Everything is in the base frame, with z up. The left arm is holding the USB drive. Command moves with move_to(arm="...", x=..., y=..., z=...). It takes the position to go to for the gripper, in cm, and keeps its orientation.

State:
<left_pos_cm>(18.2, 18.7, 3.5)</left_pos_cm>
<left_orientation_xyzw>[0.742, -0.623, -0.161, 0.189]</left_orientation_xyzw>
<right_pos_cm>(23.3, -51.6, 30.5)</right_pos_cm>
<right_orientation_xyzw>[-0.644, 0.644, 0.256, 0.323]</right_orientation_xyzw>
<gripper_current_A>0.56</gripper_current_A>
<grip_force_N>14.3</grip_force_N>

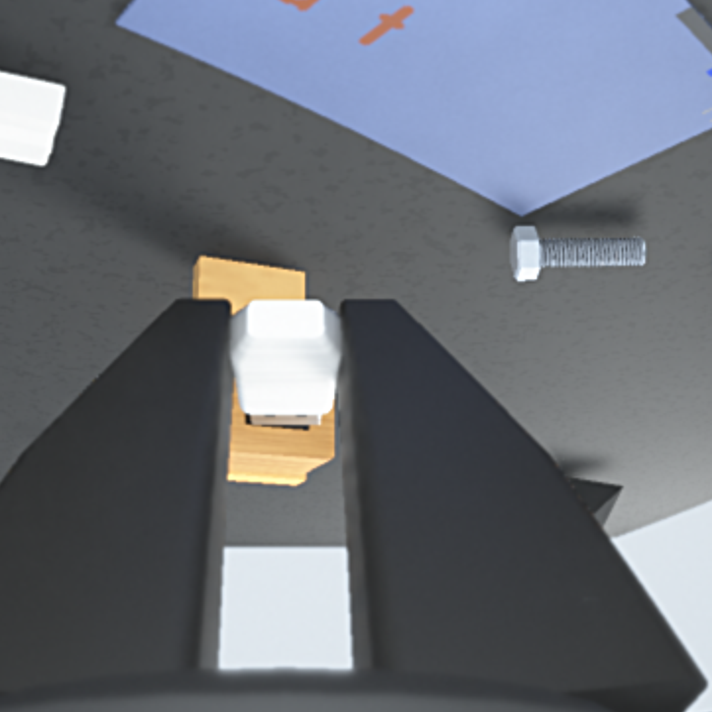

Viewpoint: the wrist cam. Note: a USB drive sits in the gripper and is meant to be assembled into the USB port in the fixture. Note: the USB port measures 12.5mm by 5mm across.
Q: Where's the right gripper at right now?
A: (23.3, -51.6, 30.5)
